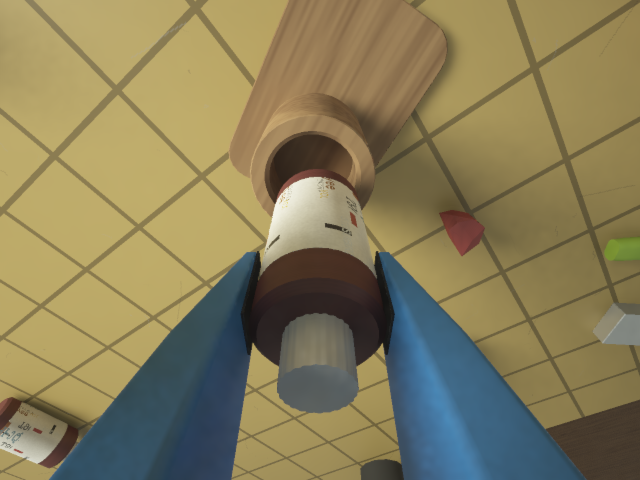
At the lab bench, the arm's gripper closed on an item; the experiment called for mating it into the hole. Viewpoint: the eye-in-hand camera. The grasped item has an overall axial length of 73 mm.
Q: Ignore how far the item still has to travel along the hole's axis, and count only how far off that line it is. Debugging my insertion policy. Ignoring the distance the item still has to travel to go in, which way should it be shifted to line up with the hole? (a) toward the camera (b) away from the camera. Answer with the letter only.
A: a
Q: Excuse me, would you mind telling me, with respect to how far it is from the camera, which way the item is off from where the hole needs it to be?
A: Too far from the camera
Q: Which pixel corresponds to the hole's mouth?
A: (312, 179)
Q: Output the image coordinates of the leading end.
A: (317, 206)
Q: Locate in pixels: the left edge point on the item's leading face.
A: (282, 205)
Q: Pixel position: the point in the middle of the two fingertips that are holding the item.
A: (317, 270)
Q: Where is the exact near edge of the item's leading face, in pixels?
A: (318, 172)
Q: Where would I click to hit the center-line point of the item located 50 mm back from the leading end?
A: (317, 301)
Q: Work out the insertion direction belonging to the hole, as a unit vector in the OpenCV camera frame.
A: [0.00, -0.54, 0.84]
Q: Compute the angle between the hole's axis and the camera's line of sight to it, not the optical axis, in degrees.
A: 22.8 degrees
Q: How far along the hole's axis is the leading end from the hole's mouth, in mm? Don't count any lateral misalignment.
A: 4 mm
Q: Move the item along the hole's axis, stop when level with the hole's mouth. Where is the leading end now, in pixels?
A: (317, 201)
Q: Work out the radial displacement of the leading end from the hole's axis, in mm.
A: 9 mm
